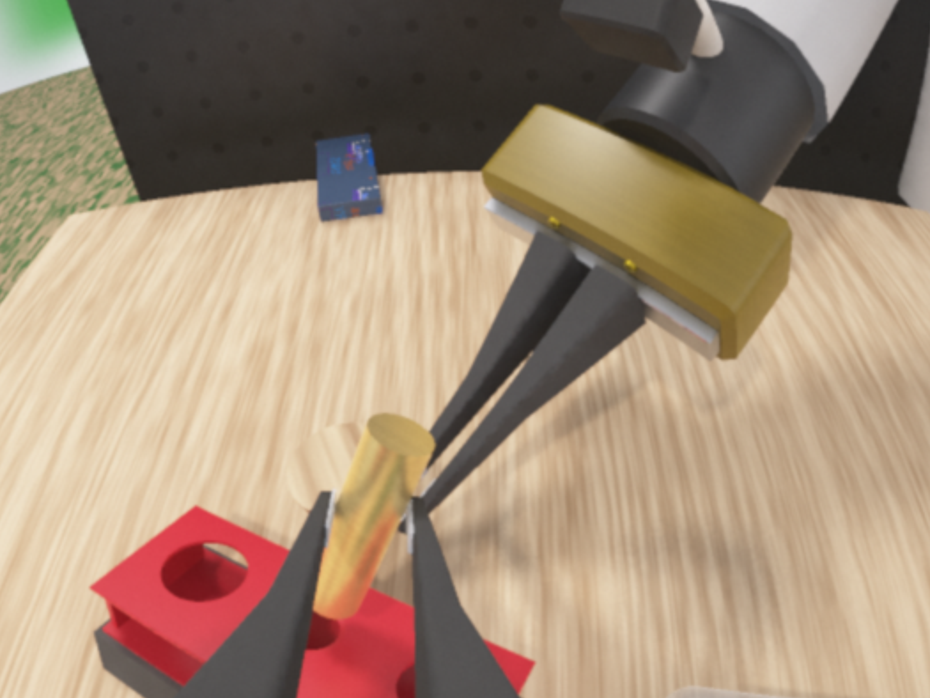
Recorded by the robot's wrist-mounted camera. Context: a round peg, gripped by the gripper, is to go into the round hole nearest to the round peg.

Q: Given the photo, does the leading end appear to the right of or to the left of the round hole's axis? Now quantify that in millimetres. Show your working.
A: Leading end at (332, 596), round hole at (311, 626)
Gap along the axis ≈ 15.7 mm
Pushed straight in, it lands at (331, 630)
Its miss has a component of 19.7 px right
Scale that way ≈ 3.18 px/mm
Offset = 19.7 / 3.18 = 6.2 mm
Final answer: Right, 6.2 mm
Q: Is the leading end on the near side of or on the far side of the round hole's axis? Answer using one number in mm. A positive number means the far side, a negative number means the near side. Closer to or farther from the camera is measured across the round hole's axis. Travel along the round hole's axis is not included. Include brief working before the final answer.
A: Leading end at (332, 596), round hole at (311, 626)
Gap along the axis ≈ 15.7 mm
Pushed straight in, it lands at (331, 630)
Its miss has a component of 3.6 px to the near side
Scale that way ≈ 2.38 px/mm
Offset = 3.6 / 2.38 = 1.5 mm
Final answer: -1.5
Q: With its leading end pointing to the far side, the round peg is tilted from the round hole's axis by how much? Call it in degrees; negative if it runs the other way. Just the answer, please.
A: 2
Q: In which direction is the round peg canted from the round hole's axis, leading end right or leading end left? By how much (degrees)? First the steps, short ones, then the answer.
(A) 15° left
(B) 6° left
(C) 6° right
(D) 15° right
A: Leading end at (332, 596)
50 mm back along its center line: (387, 466)
If it were straight, that would be at (335, 457)
The difference has a component of 52.3 px right
At about 3.98 px/mm, that's 52.3 / 3.98 = 13.1 mm
Its back end leans asin(13.1 / 50) = 15° that way, so its leading end points left
Final answer: A
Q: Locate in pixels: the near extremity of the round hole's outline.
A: (310, 648)
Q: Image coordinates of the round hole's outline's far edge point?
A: (312, 605)
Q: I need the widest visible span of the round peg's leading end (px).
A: 59 px
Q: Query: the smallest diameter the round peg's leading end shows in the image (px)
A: 42 px
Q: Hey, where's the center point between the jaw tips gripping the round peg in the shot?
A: (371, 501)
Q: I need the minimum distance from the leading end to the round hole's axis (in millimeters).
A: 6.4 mm
